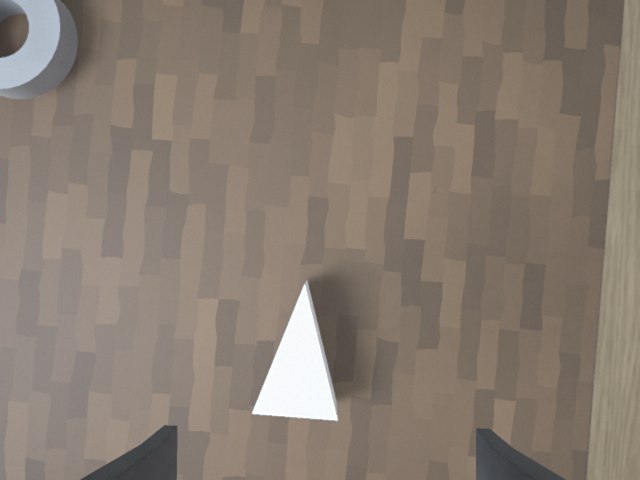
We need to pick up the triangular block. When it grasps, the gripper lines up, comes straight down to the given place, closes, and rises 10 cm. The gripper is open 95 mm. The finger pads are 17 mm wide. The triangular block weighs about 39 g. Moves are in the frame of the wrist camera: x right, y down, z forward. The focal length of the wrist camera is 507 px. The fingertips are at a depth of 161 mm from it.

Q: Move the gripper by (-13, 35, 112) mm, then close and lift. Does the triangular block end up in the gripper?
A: No
